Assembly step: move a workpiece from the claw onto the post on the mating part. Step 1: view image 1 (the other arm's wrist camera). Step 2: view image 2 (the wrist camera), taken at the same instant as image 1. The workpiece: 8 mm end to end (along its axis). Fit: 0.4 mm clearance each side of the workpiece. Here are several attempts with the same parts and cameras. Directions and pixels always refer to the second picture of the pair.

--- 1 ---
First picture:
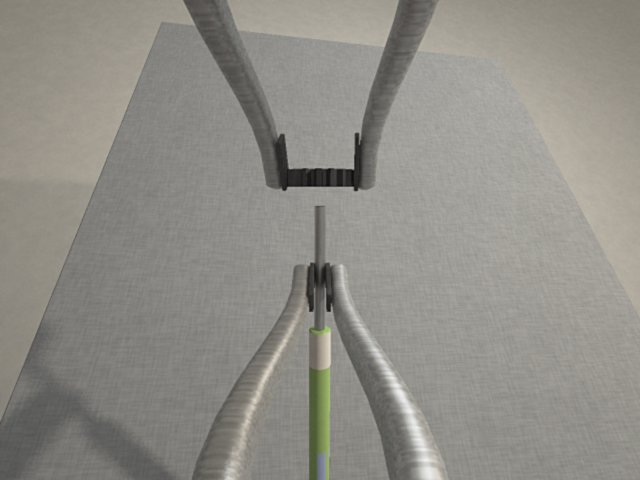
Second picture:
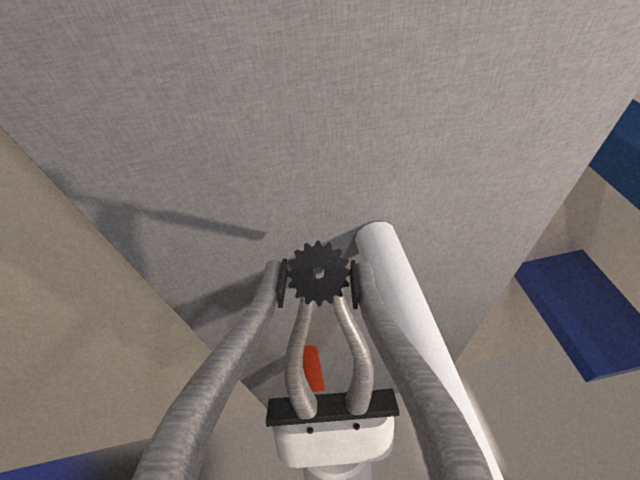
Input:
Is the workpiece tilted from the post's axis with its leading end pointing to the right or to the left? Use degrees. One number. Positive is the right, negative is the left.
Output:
0
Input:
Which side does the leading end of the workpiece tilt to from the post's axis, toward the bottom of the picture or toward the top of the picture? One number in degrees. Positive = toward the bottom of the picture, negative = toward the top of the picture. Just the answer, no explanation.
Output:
0
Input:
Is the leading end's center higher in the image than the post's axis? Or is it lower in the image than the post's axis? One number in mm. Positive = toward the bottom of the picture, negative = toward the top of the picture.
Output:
0.4
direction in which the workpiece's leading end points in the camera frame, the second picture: [0.00, -0.02, 1.00]
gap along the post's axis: 8.9 mm

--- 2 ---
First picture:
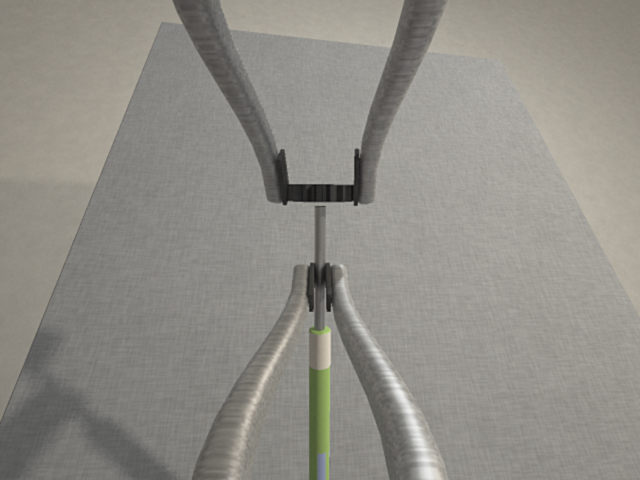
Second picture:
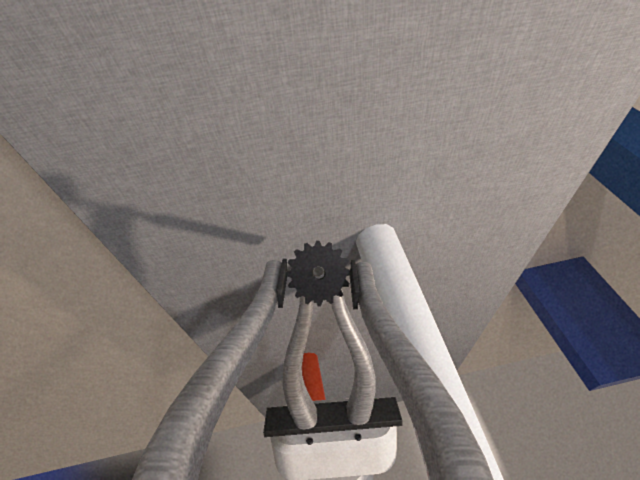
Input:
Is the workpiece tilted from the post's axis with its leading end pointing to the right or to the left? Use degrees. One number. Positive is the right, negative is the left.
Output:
0
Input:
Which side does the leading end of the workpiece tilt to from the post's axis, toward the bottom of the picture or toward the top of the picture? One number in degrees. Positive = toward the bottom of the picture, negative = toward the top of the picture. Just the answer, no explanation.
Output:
0
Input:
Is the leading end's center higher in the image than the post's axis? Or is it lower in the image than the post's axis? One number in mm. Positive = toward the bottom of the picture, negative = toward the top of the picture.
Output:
0.0
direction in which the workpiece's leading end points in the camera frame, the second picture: [0.00, 0.01, 1.00]
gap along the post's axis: 2.2 mm

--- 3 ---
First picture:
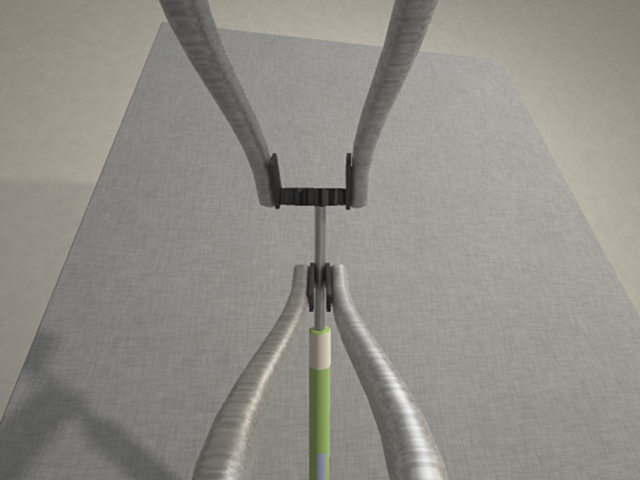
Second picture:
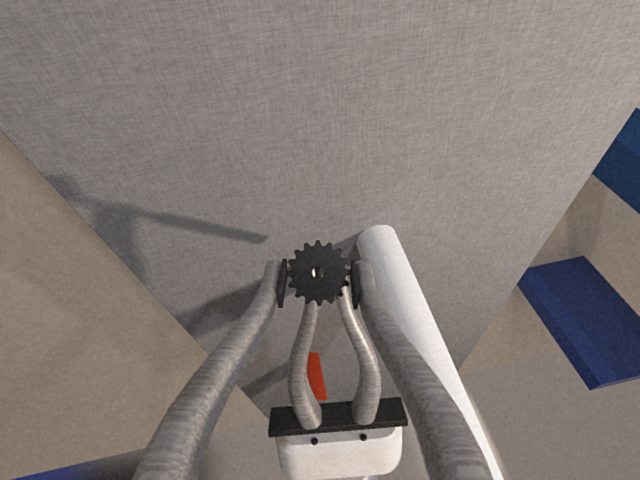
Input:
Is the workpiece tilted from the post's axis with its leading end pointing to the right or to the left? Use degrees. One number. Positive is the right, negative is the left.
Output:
0
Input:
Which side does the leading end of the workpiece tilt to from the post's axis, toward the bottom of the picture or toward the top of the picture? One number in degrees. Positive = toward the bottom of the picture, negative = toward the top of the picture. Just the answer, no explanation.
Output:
1
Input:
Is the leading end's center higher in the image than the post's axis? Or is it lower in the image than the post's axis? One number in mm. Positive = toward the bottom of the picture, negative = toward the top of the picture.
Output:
0.7
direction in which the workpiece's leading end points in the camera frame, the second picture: [0.00, 0.02, 1.00]
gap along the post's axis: 0.5 mm
